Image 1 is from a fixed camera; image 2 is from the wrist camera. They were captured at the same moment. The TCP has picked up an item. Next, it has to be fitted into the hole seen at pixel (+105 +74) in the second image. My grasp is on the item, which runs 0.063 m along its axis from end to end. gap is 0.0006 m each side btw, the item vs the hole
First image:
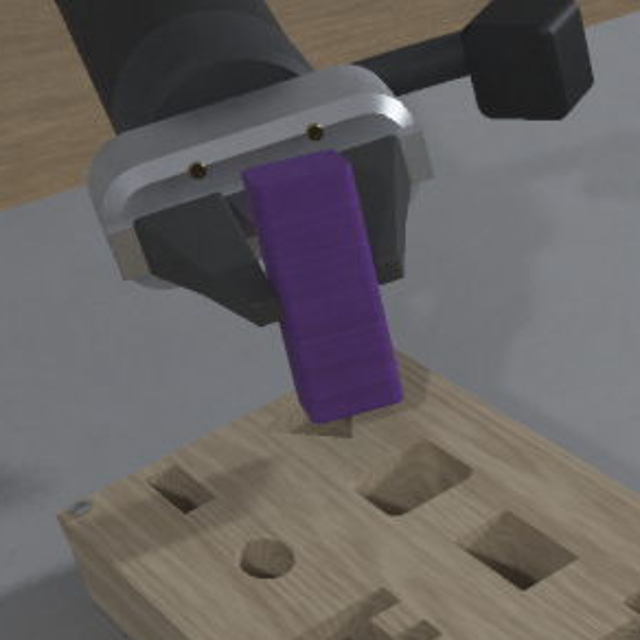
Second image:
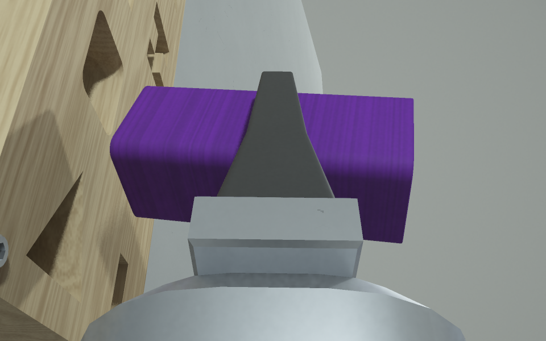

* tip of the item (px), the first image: (351, 400)
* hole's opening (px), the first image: (410, 478)
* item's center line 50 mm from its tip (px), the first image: (307, 218)
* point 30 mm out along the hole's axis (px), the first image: (381, 380)
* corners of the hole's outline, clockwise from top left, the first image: (343, 483), (425, 438), (478, 472), (394, 520)
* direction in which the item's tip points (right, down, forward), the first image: [0.16, 0.90, 0.40]
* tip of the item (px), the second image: (142, 151)
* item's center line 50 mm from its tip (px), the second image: (347, 166)
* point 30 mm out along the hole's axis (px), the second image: (215, 75)
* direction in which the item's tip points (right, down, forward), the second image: [-0.98, -0.08, 0.19]
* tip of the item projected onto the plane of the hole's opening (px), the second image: (86, 150)
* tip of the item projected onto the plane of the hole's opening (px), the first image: (364, 443)
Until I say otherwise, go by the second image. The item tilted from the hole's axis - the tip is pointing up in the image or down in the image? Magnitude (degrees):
up, 2 degrees
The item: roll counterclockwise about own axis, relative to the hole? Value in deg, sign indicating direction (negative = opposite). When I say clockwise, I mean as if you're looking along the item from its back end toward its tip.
-16
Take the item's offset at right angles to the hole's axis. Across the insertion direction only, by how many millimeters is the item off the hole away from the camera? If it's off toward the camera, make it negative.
-15.7 mm
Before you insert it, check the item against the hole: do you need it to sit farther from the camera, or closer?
Farther
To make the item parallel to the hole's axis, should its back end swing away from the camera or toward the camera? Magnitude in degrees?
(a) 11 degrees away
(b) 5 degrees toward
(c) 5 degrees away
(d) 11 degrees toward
a
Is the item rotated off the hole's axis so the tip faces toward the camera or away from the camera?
away
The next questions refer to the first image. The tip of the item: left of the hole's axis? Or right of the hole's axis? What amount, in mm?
left, 8.8 mm
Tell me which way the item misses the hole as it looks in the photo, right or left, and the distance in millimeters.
Left, 8.8 millimeters
